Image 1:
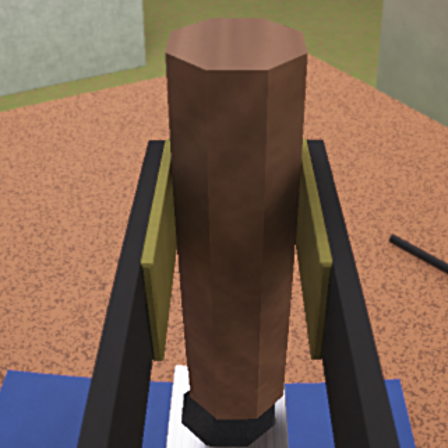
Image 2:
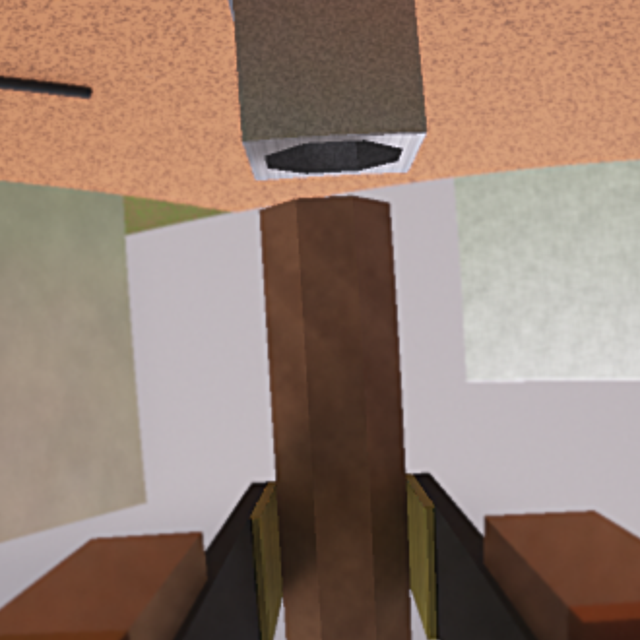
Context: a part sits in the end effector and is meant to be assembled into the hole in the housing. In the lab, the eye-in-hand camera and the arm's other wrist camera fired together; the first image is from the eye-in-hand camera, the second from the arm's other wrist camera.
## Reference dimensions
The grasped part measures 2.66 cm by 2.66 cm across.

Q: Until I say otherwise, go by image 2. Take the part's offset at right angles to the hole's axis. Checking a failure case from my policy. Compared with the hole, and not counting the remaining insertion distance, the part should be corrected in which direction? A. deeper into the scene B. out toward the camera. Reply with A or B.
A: B
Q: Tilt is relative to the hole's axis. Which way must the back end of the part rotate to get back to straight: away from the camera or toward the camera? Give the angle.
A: Away from the camera, 3°
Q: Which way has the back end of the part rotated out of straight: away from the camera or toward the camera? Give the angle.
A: Toward the camera, 3°
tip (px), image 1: [236, 381]
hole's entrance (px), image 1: [228, 409]
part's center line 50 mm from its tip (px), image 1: [236, 256]
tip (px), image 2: [324, 211]
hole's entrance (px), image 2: [333, 158]
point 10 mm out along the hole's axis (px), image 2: [336, 203]
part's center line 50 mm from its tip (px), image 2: [339, 446]
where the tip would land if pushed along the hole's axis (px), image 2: [321, 160]
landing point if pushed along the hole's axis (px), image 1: [236, 404]
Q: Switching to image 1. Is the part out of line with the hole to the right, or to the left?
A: right
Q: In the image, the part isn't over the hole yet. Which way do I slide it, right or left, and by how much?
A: Left, 2.6 mm
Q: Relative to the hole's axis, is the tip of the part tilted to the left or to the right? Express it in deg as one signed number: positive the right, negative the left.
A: 0
